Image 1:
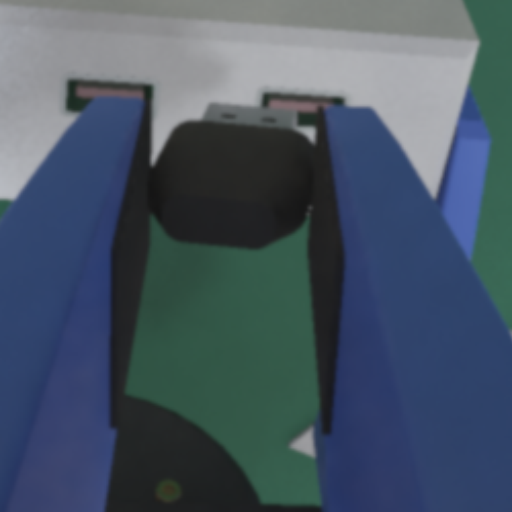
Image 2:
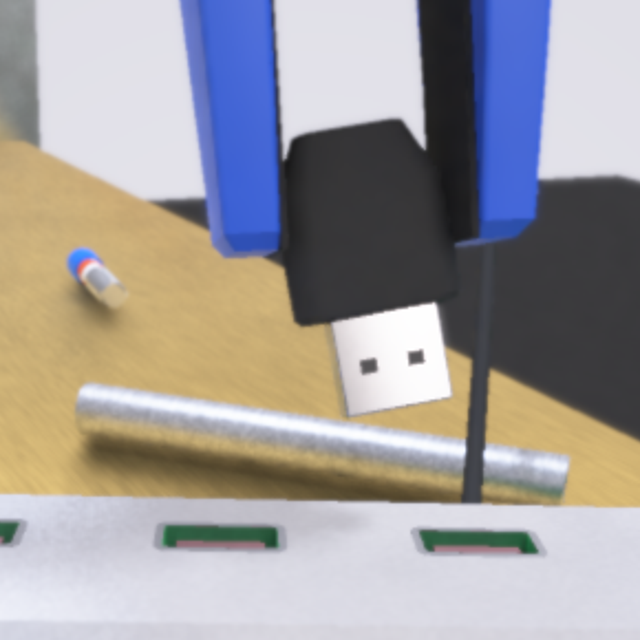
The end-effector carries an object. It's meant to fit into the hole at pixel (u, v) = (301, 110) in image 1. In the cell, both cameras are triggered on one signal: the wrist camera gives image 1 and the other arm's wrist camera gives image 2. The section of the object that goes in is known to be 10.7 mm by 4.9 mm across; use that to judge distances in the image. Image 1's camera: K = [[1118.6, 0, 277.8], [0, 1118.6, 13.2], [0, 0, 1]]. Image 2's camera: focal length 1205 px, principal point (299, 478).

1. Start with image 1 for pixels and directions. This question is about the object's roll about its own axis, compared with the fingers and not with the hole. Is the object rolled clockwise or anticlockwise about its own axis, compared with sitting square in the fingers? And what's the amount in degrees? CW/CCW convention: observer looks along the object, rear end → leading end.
1° clockwise
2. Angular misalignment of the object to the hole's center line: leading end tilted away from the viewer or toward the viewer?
Away
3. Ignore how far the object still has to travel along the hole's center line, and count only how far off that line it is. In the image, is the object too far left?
Yes
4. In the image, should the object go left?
No
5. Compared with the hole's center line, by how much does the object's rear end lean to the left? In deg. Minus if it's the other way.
8
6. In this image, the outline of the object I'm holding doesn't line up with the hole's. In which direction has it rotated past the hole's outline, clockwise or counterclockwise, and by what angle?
Counterclockwise, 4°.
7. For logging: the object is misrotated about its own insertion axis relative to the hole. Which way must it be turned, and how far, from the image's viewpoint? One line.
clockwise 4 degrees
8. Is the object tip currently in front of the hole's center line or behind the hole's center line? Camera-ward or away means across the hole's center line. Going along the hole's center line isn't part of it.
In front
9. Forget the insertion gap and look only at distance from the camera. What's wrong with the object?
Too close to the camera.
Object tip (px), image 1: (251, 124)
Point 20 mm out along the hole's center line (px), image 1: (318, 213)
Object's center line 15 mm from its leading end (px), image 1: (235, 172)
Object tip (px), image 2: (396, 408)
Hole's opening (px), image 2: (477, 542)
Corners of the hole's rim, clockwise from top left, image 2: (417, 530), (527, 532), (540, 554), (425, 552)
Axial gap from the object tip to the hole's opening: 11.6 mm
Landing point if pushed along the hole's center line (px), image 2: (388, 516)
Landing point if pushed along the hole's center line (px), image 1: (246, 68)
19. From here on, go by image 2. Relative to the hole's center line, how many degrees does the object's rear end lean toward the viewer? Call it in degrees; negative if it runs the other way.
-14
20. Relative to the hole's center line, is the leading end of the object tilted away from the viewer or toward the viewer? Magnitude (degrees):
14° toward
